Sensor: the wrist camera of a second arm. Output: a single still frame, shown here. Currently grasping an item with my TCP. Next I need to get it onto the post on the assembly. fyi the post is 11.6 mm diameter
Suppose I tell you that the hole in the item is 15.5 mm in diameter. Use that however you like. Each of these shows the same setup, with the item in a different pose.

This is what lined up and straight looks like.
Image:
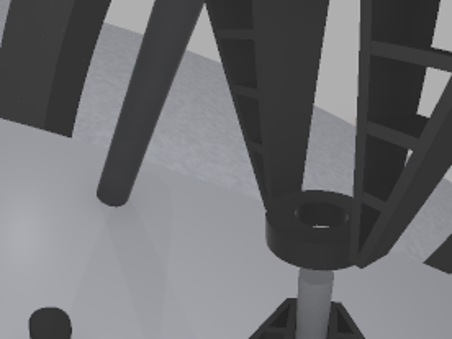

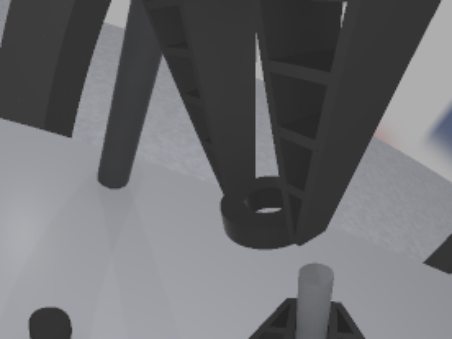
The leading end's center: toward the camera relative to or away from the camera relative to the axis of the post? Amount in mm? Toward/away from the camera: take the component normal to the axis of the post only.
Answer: away, 18 mm
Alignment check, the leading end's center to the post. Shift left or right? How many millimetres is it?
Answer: right, 16 mm
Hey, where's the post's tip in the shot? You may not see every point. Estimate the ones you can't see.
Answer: x=316, y=273
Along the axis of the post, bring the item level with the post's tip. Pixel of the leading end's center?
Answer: x=270, y=242
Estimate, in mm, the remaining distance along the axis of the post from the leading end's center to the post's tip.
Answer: 9 mm

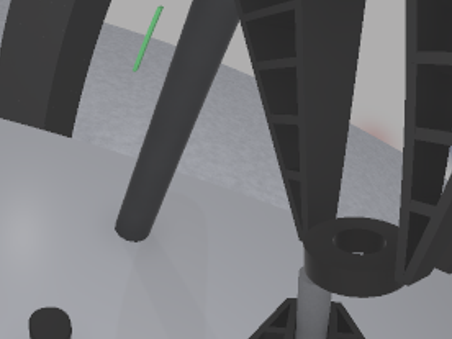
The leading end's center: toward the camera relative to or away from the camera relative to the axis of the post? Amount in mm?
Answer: toward, 5 mm
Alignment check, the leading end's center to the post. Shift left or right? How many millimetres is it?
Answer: left, 13 mm
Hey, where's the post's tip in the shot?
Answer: x=316, y=273
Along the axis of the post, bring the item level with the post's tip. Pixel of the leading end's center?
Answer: x=354, y=288
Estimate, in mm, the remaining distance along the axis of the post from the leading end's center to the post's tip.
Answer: 9 mm

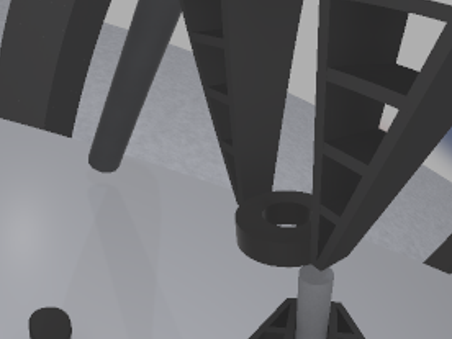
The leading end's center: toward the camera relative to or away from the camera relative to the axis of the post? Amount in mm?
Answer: away, 6 mm
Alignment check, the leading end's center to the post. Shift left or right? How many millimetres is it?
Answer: right, 10 mm
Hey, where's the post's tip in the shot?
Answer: x=316, y=273
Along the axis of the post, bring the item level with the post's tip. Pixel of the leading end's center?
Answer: x=286, y=261
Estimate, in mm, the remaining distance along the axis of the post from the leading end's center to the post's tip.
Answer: 10 mm
